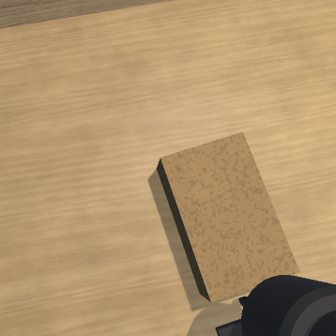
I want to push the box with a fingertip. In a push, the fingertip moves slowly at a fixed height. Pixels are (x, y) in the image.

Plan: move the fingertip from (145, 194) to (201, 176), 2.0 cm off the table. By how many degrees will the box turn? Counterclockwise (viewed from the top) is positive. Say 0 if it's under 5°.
-24
